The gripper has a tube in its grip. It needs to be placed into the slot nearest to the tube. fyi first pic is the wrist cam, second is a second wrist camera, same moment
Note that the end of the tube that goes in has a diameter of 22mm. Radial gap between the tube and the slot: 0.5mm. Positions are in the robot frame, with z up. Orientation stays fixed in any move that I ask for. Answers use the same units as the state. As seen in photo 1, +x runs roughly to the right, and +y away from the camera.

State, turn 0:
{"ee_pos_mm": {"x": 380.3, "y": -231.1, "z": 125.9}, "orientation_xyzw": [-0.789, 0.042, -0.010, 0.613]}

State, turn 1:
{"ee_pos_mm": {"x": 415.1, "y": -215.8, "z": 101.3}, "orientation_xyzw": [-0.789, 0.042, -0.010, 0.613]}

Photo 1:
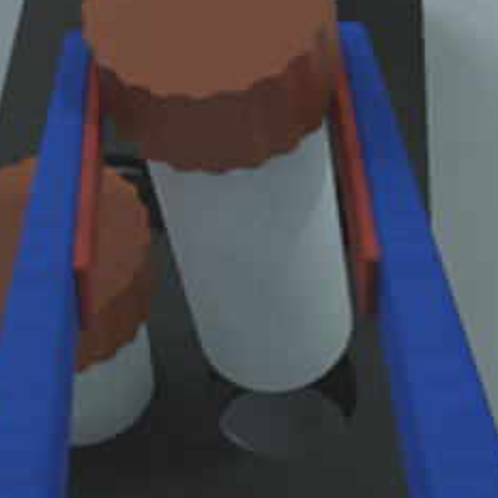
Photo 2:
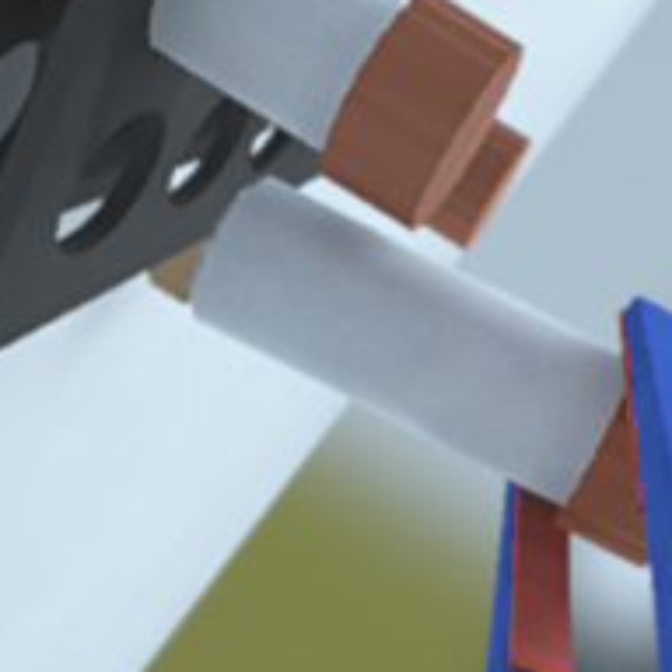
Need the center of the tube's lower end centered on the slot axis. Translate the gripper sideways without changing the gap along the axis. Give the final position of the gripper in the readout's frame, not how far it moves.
{"x": 415.8, "y": -216.3, "z": 101.3}
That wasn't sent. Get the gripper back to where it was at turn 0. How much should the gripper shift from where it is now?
{"x": -34.8, "y": -15.3, "z": 24.6}
